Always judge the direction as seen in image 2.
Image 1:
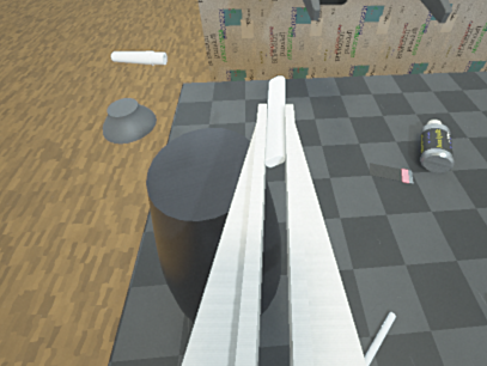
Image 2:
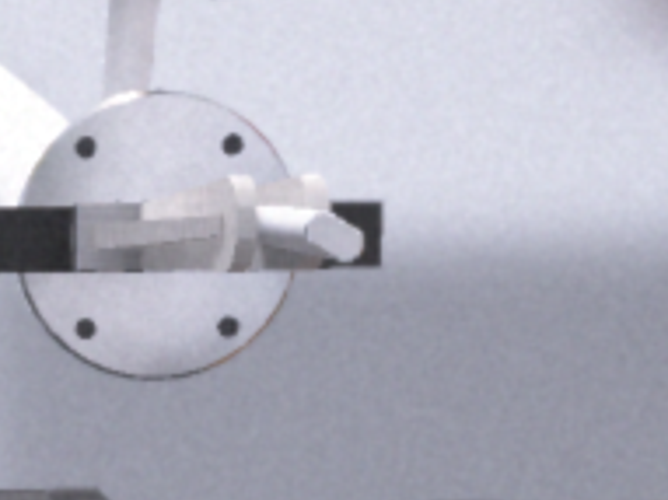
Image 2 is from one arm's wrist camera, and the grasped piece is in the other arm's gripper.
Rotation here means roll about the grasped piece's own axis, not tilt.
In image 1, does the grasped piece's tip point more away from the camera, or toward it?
away
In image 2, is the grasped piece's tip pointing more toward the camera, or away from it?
toward
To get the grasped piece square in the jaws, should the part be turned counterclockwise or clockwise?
counterclockwise
